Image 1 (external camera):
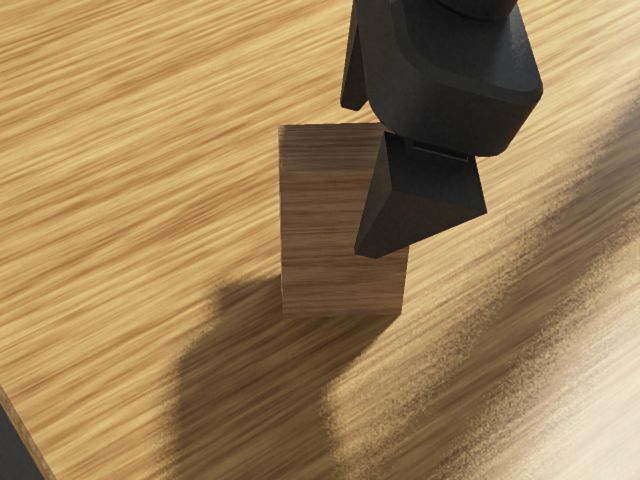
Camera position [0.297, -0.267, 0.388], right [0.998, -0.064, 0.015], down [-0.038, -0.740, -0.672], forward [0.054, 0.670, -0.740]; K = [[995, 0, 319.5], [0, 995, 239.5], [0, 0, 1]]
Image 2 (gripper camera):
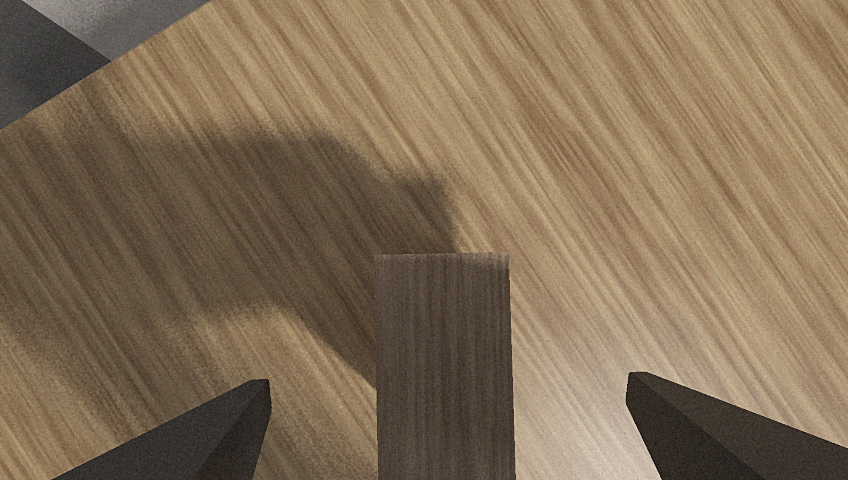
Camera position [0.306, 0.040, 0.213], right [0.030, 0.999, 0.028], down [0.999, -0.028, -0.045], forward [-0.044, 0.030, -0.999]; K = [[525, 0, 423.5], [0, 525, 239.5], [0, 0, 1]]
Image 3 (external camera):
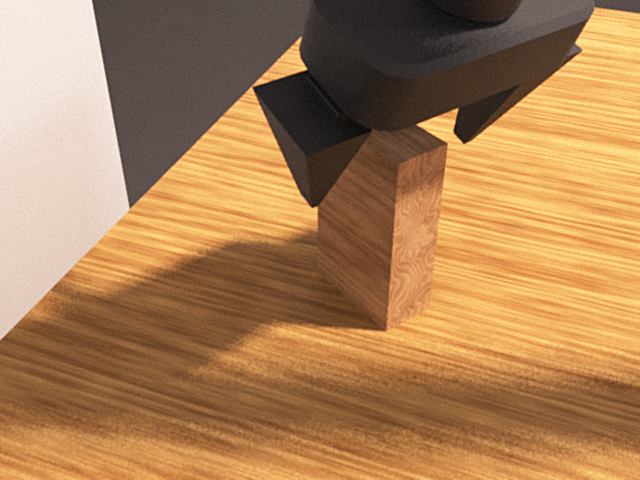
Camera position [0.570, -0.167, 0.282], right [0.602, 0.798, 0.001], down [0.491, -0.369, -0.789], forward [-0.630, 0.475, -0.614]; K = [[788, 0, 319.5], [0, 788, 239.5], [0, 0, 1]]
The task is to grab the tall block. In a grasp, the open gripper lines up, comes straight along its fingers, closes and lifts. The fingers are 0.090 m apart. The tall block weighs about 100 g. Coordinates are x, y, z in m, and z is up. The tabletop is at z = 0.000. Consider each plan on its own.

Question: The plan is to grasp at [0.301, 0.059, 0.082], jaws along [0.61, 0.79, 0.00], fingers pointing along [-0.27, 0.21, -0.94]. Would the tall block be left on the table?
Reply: Yes.

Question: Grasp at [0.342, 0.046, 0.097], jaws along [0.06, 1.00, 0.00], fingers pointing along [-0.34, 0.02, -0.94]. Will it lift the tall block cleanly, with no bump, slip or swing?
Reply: Yes.

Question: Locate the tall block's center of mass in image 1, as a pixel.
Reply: [343, 225]

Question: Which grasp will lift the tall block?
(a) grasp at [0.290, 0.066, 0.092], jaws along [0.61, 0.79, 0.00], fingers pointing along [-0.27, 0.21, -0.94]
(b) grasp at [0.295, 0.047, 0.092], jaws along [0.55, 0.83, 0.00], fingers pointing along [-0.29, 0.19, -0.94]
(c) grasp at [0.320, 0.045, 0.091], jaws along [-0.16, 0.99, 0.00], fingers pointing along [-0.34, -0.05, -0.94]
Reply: (c)

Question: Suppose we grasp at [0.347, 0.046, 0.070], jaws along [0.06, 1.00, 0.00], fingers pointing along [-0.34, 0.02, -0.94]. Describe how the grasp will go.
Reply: It's held firmly, and lifts cleanly.

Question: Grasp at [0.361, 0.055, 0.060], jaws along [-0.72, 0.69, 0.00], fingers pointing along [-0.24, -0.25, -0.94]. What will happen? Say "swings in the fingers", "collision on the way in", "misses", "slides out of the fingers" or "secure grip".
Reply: slides out of the fingers

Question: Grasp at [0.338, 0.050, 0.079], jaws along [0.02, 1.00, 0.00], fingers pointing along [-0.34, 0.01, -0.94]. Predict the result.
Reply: It's held firmly, and lifts cleanly.

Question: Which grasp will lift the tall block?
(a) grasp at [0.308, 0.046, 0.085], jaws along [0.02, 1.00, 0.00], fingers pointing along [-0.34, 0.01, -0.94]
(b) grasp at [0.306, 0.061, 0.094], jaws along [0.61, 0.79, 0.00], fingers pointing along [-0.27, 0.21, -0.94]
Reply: (a)

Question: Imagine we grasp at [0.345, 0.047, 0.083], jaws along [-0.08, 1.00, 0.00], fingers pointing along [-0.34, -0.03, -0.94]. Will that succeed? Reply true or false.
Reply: true
